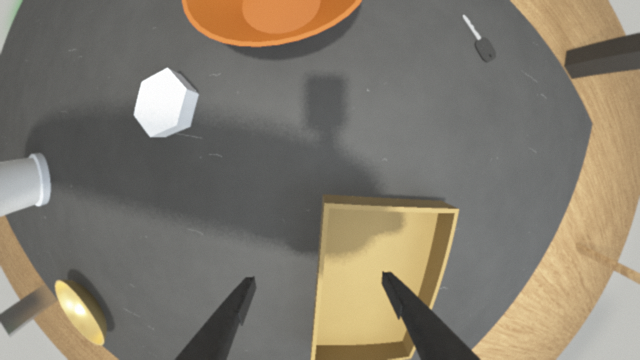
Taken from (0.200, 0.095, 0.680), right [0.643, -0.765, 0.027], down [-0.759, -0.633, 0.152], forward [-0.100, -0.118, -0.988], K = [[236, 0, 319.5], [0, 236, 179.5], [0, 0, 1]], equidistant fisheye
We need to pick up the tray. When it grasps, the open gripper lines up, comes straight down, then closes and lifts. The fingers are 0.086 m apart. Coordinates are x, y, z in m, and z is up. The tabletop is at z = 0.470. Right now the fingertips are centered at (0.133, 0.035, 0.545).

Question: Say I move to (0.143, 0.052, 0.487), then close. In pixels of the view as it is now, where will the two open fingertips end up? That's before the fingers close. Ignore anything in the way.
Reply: (261, 227) and (359, 224)

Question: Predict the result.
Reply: It's held firmly, and lifts cleanly.

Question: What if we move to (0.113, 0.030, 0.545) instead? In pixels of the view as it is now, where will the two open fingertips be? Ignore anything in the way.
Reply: (247, 302) and (367, 299)

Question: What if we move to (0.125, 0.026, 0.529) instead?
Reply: (264, 284) and (377, 279)

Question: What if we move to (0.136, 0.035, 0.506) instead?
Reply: (268, 254) and (371, 250)

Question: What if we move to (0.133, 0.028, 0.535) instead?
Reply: (266, 280) and (384, 275)

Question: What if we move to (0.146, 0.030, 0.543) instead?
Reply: (273, 273) and (400, 266)

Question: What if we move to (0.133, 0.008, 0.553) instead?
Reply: (286, 310) and (409, 300)

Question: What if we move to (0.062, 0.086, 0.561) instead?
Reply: (152, 302) and (255, 317)

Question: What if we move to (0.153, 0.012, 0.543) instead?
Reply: (301, 281) and (421, 270)
